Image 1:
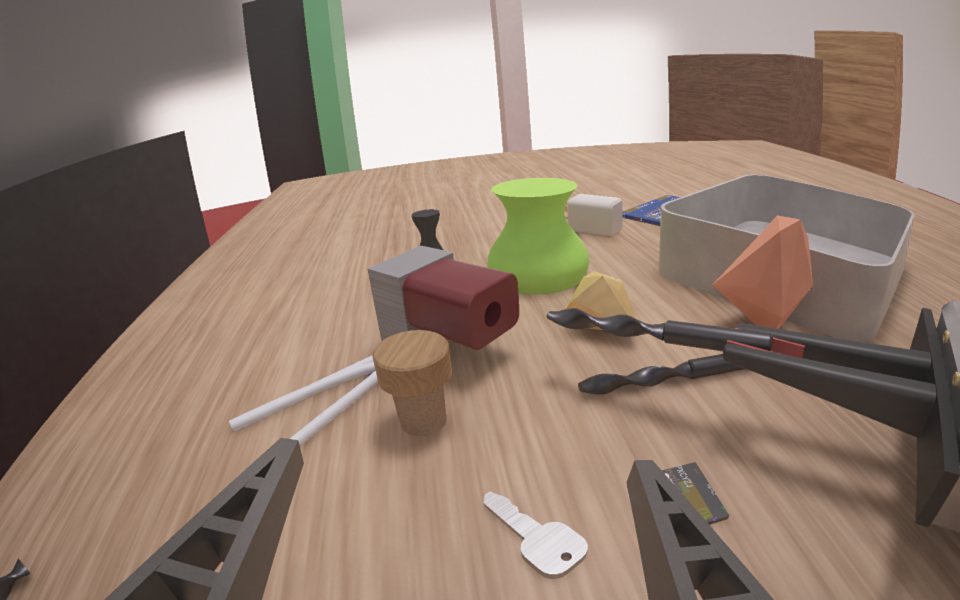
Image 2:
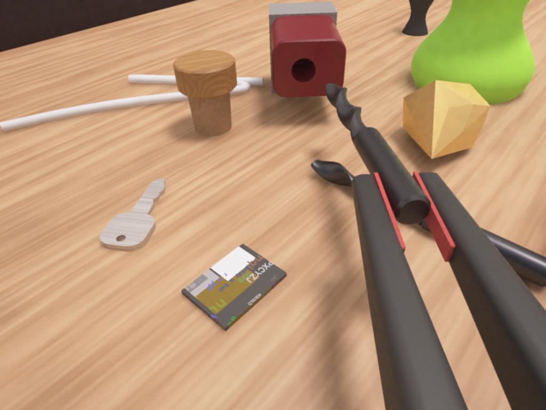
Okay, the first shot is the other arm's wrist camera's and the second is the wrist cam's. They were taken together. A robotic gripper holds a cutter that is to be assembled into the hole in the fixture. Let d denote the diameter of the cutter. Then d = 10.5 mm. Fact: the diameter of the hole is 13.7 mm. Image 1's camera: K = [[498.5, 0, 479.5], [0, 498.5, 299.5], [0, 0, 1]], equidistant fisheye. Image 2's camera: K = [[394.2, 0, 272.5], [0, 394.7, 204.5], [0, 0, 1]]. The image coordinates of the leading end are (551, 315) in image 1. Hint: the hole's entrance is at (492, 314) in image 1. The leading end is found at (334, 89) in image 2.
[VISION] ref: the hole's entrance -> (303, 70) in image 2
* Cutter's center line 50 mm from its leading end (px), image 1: (645, 328)
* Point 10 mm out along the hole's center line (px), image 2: (304, 77)
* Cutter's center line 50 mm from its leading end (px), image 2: (360, 128)
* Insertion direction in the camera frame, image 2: [-0.01, -0.64, 0.77]
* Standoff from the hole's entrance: 27.0 mm
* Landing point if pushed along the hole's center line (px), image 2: (327, 69)
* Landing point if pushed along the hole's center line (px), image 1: (508, 303)
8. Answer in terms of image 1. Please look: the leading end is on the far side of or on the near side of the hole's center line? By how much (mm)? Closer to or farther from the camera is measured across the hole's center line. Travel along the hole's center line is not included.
Far side, 11.2 mm
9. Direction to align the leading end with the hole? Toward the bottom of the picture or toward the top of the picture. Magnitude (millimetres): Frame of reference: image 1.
Down, 7.7 mm
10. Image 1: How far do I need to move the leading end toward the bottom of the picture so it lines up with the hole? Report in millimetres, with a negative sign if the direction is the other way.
7.7
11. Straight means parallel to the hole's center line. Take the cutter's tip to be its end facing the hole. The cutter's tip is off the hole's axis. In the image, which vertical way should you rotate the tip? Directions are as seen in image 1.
Up
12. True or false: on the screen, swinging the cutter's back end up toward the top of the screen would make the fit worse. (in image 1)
True
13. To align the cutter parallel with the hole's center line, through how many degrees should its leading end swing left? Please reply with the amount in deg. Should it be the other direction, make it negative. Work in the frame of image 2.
-5
